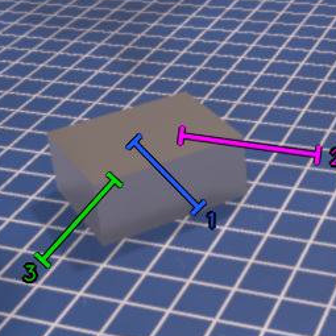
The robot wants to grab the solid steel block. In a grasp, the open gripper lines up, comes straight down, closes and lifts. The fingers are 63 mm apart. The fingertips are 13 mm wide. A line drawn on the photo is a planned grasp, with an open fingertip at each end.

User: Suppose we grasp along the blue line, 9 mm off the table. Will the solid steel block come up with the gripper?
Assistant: Yes
